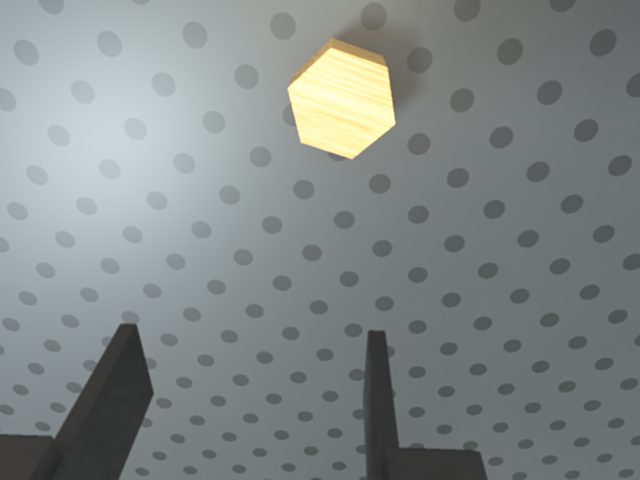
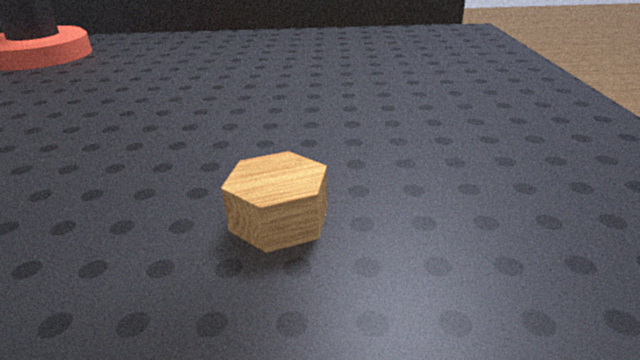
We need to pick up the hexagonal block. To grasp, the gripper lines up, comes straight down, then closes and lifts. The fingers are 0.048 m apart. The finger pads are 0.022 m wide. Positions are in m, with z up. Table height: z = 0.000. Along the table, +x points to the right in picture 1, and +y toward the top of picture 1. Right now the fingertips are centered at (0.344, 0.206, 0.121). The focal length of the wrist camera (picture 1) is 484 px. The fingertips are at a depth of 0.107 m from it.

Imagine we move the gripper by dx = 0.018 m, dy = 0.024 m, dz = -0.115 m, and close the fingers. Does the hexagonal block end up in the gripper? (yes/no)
yes

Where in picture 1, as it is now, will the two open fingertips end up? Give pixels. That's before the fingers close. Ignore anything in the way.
(278, 104) and (399, 106)

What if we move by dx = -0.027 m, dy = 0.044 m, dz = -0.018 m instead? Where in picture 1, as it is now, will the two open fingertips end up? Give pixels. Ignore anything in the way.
(7, 134) and (237, 138)

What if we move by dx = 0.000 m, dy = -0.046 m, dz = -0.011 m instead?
(190, 444) and (355, 450)
